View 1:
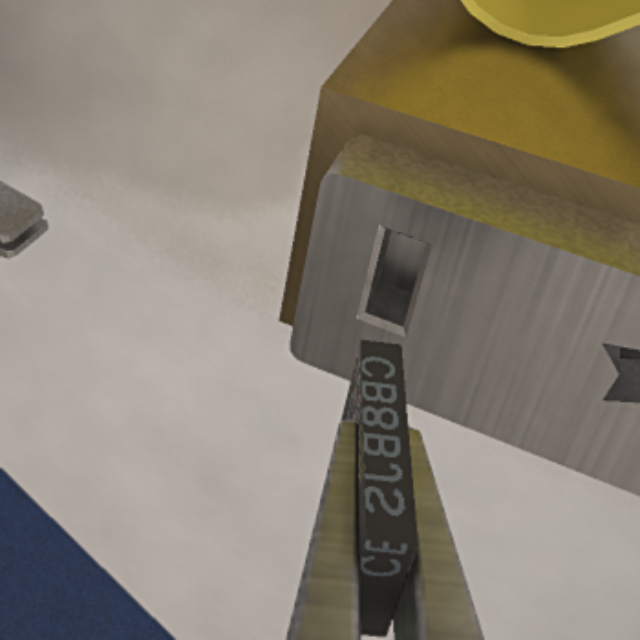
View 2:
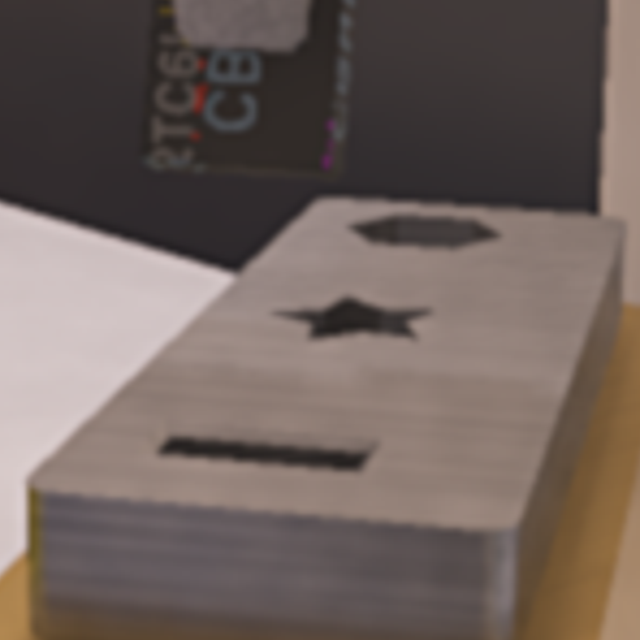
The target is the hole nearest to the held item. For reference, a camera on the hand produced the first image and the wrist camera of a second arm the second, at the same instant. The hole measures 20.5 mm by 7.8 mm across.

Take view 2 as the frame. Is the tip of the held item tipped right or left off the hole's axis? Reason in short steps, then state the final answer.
Tip at [241, 170]
10 mm back along its center line: [249, 68]
If it were straight, that would be at [241, 67]
The difference has a component of 8.0 px right
At about 10.4 px/mm, that's 8.0 / 10.4 = 0.8 mm
Its back end leans asin(0.8 / 10) = 5° that way, so its tip points left
So: left
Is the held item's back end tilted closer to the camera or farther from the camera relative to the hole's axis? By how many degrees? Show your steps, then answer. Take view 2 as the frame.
If it were straight, the held item would be seen about 78° from end-on
It's seen about 96° from end-on
Its back end leans 96 - 78 = 18° farther from the camera, so its tip points closer to the camera
So: farther, 18°
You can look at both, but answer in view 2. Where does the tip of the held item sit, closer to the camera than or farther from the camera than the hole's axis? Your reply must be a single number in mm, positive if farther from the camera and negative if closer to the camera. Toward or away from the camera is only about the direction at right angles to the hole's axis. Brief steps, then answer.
View 2: tip at [241, 170], hole at [259, 446]
View 1: tip at [369, 384], hole at [392, 282]
Let g be the gap along the axis, d the offset away from view 2's camera, and s the offset to the right in view 2
s ≈ -1.9 mm
In view 2 it looks 26.7 mm out along the axis: 0.94 g + 0.33 d = 26.7
In view 1 it looks 2.9 mm across the axis (right is positive): 0.93 d + 0.36 s = 2.9
Solving: g = 27.1 mm, d = 3.9 mm
So: 3.9
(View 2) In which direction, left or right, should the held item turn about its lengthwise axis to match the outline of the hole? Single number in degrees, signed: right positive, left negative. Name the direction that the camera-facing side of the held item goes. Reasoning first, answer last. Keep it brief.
Across its tip, its midline runs from [147, 164] to [336, 176]
Matched to the hole, that would run from [147, 164] to [336, 176]
So it's rolled about 0°
So: 0
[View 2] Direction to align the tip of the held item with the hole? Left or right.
right
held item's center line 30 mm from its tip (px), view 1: [376, 581]
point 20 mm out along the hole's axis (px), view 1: [360, 358]
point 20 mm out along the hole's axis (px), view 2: [260, 249]
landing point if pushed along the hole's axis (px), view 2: [240, 433]
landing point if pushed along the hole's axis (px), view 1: [412, 277]
